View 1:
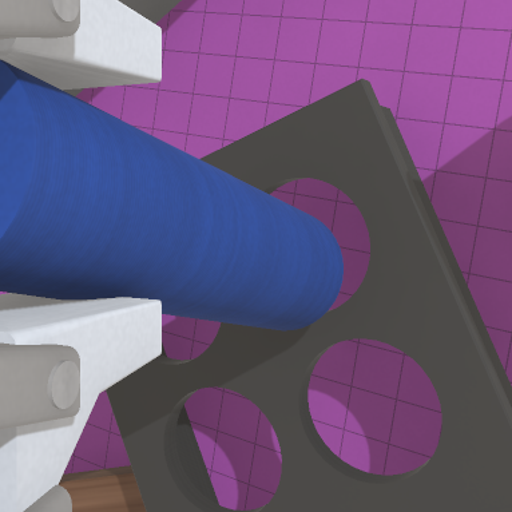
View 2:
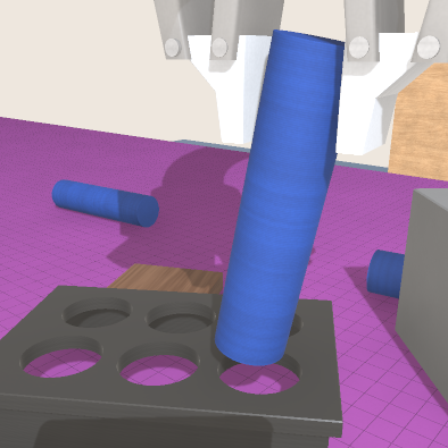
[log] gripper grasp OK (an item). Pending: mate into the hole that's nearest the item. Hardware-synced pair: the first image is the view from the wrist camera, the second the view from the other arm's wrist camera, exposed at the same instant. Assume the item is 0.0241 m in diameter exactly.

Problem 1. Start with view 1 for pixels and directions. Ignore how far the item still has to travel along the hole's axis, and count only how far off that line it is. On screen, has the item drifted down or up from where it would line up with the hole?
Down
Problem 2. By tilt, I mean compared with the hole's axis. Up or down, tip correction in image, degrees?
Up 11°
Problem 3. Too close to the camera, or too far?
Too far.
